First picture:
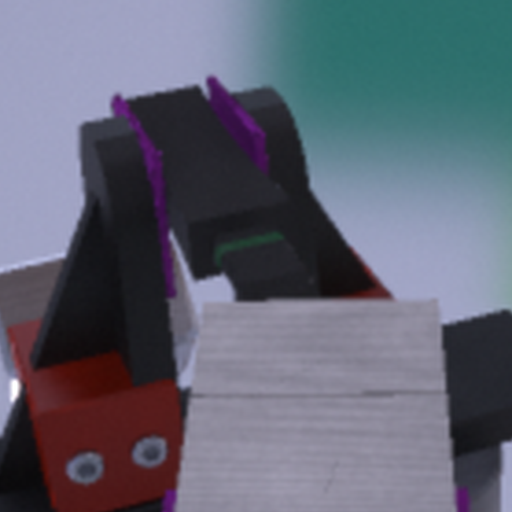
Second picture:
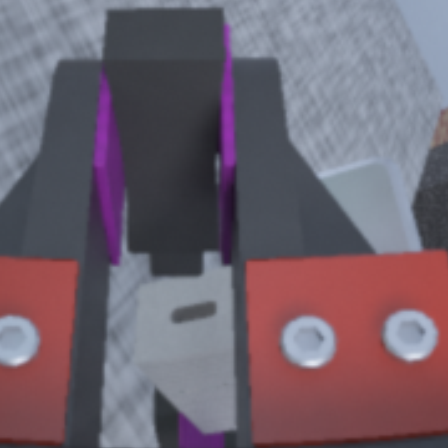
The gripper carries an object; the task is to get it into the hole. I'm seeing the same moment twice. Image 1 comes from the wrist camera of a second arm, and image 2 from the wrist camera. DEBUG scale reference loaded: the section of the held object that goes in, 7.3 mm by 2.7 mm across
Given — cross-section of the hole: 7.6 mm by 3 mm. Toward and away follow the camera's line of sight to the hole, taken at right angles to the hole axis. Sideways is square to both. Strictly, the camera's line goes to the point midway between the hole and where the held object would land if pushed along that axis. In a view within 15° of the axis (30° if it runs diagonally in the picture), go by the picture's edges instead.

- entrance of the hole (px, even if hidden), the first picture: [322, 368]
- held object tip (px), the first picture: [276, 288]
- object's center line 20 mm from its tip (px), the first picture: [217, 203]
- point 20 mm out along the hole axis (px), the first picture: [326, 235]
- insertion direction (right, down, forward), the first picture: [0.00, 0.63, -0.77]
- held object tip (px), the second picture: [177, 269]
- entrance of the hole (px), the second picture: [193, 312]
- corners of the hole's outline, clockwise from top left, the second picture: [171, 309], [217, 299], [217, 315], [170, 325]
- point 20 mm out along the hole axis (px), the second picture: [137, 241]
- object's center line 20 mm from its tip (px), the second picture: [172, 187]
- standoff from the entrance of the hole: 17.5 mm
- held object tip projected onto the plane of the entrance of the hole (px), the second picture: [224, 330]
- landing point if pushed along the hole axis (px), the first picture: [268, 408]
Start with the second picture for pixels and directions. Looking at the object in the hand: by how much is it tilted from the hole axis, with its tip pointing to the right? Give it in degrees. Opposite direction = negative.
-15
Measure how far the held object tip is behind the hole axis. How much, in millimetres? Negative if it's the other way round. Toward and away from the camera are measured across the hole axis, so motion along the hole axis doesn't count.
-6.3
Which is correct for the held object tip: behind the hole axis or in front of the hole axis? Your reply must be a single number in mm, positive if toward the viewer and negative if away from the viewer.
+6.3
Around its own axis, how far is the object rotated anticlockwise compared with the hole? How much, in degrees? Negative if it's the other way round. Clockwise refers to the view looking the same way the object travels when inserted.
0
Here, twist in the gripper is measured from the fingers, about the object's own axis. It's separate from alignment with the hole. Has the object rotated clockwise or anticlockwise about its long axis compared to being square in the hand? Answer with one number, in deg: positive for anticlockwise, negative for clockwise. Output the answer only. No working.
0
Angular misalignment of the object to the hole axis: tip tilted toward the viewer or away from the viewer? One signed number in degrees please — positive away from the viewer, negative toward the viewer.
+17
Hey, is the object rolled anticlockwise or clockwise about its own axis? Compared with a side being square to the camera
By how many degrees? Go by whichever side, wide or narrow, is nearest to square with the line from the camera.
3° clockwise
